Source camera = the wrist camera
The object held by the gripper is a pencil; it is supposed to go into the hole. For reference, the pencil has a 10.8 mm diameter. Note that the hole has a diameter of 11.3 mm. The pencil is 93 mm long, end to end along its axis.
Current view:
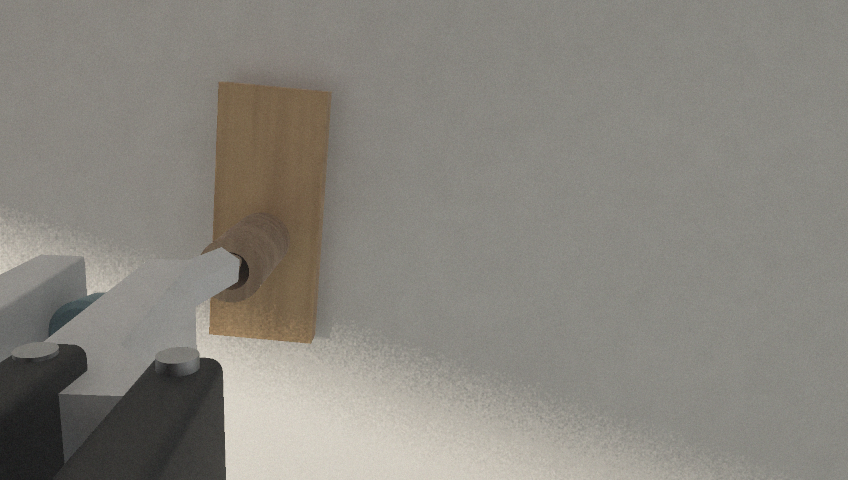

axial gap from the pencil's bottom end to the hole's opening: 13.3 mm

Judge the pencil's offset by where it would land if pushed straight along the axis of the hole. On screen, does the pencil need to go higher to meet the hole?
No

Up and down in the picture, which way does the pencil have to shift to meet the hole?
Down
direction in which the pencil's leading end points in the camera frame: [0.02, -0.10, 0.99]
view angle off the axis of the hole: 20 degrees

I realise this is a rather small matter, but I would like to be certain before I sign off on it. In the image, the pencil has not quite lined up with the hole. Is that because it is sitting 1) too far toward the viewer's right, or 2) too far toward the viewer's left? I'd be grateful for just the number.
1

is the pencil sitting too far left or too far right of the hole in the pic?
too far right
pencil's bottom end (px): x=240, y=259

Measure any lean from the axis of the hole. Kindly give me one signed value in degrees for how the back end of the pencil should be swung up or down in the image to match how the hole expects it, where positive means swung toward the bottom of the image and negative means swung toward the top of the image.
+6°

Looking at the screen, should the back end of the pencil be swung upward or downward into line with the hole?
downward
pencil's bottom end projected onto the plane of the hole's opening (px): x=251, y=248
